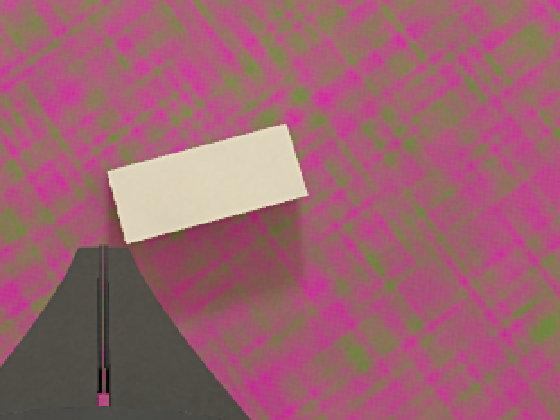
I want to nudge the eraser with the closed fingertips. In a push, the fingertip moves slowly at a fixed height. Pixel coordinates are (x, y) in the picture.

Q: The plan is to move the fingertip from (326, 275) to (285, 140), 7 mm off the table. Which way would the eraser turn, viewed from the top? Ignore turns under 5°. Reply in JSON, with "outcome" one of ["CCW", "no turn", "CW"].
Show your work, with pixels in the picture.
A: In the picture, it goes mostly up.
The center of mass is at (204, 183).
The push's line passes right of the center of mass.
Pushing up, right of the center of mass, turns it counterclockwise.
Answer: {"outcome": "CCW"}
